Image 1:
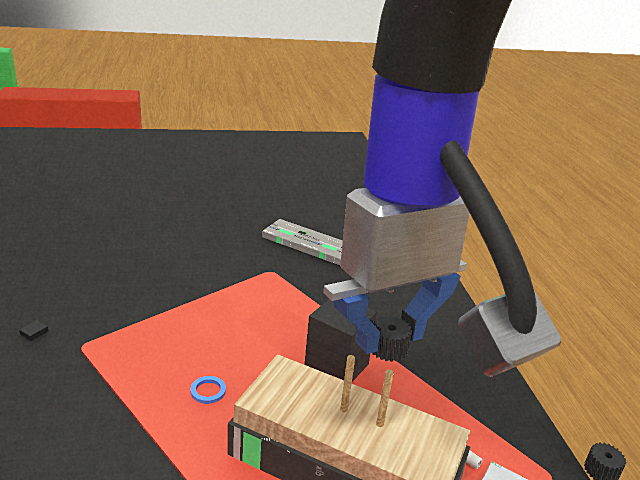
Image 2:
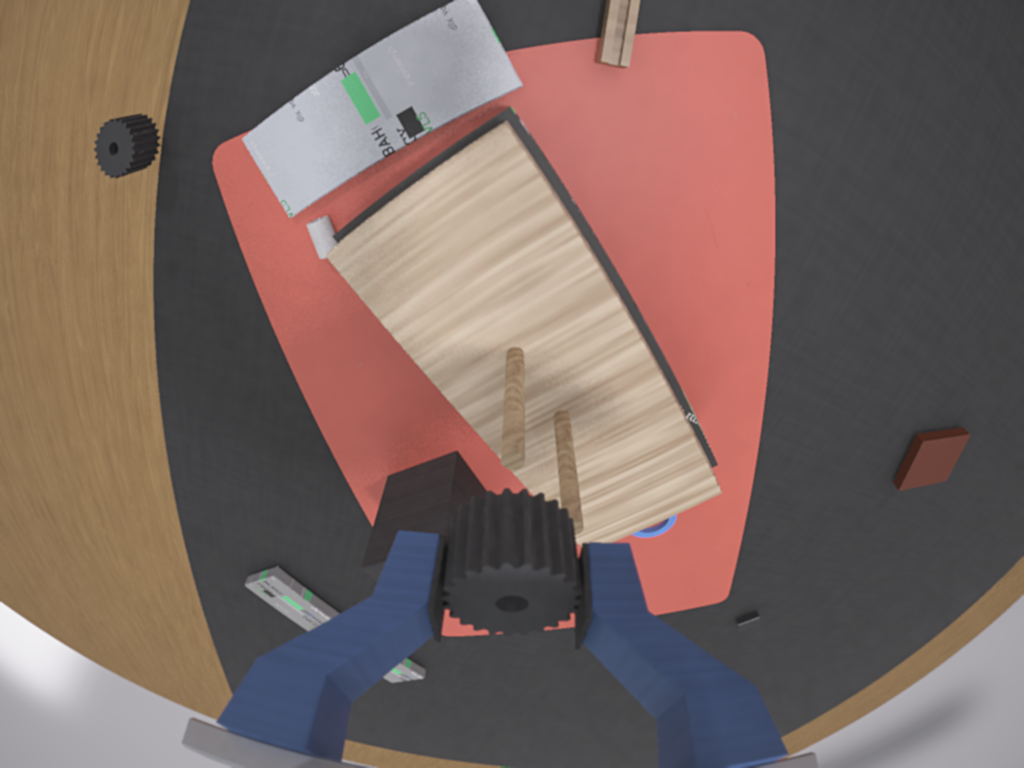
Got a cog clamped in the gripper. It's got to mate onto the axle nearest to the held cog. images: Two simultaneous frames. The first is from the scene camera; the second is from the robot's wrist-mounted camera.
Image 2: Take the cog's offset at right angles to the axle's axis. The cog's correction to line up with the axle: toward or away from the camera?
Toward
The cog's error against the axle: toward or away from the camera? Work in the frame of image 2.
Away
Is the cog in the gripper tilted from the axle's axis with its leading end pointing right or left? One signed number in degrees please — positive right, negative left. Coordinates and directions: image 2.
-1
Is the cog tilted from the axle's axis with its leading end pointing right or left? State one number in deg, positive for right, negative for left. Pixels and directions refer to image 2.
-1
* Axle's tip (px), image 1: (389, 372)
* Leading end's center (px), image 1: (388, 348)
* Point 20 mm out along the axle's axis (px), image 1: (393, 349)
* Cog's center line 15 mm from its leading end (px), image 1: (391, 331)
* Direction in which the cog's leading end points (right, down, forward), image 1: [-0.07, 0.86, 0.51]
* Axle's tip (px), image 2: (513, 461)
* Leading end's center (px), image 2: (511, 531)
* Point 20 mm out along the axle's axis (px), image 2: (511, 526)
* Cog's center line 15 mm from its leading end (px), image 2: (512, 589)
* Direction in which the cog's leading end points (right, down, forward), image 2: [0.00, -0.54, 0.84]
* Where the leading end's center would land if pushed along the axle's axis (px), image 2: (512, 477)
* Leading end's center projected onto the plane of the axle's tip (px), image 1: (385, 367)
